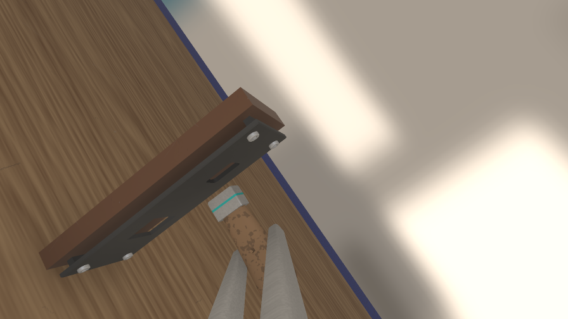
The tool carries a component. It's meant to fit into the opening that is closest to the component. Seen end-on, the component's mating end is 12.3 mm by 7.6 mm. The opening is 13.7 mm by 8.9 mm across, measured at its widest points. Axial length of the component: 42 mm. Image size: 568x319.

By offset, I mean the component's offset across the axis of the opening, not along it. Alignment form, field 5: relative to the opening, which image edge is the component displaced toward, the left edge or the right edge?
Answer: Left edge
